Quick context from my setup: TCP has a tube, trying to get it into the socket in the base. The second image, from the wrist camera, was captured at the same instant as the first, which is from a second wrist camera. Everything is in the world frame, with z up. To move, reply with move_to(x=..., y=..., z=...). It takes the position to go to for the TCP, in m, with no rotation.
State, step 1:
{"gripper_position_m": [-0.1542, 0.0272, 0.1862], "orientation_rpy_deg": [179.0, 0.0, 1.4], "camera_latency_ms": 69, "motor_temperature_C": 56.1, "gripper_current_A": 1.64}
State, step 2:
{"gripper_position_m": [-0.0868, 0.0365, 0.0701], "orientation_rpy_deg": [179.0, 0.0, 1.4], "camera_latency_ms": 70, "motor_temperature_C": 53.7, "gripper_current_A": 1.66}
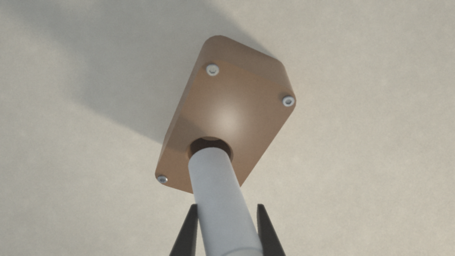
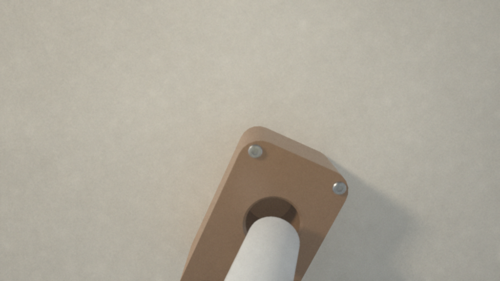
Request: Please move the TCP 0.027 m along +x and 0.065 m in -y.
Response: move_to(x=-0.0598, y=-0.0285, z=0.0701)
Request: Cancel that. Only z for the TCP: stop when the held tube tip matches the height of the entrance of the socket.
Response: move_to(x=-0.0868, y=0.0365, z=0.0609)
